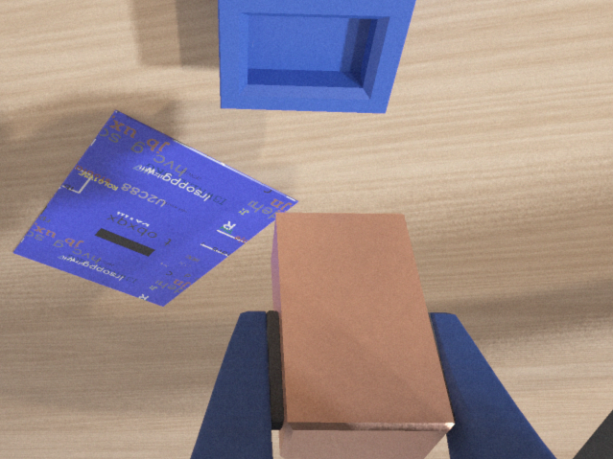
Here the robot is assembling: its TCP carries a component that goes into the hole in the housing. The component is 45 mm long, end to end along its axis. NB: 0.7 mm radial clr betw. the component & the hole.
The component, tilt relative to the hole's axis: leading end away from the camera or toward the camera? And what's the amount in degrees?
away, 0.3°
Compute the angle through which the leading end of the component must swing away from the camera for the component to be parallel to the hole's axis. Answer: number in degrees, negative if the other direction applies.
-0.3
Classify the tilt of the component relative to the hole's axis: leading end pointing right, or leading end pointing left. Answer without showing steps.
left
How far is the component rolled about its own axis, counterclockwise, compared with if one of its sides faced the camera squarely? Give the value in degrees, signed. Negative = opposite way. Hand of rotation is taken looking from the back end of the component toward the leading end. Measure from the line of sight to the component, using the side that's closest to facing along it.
-12.5
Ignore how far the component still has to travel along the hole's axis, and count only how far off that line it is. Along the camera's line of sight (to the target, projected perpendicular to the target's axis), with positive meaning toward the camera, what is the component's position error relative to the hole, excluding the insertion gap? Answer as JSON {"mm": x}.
{"mm": -23.0}
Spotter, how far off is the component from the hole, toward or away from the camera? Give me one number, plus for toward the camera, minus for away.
-23.0 mm
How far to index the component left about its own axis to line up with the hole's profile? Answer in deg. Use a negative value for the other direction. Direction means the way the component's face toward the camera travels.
0.5
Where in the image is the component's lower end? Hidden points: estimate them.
(333, 235)
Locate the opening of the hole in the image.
(309, 58)
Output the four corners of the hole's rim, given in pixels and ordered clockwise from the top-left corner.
(248, 20), (379, 24), (363, 93), (246, 89)
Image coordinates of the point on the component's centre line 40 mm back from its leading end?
(357, 416)
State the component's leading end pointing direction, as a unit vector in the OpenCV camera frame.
[0.00, -0.76, 0.65]
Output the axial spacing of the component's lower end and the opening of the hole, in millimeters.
33.9 mm
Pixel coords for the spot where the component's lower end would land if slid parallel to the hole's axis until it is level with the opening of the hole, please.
(325, 129)
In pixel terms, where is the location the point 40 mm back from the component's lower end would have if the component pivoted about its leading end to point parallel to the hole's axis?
(347, 417)
